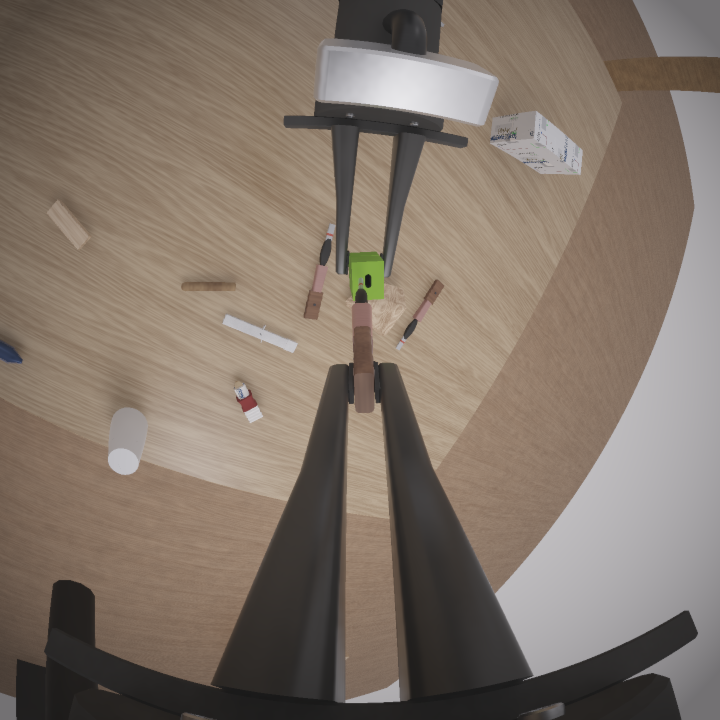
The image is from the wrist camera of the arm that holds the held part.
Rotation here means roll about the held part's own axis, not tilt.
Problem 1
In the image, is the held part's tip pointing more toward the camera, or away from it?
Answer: away
